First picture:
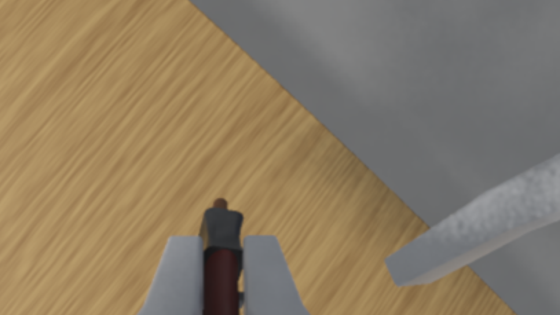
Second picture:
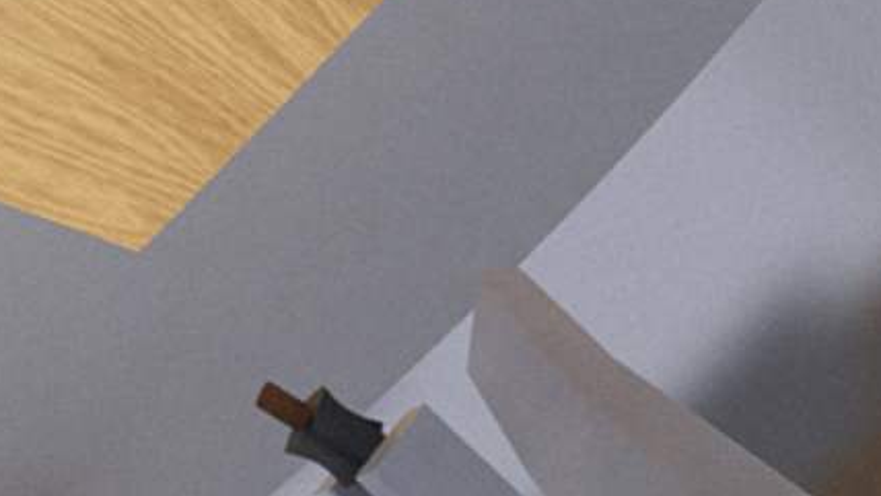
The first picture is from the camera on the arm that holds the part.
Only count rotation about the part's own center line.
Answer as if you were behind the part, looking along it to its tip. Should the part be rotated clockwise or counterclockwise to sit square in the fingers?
Counterclockwise
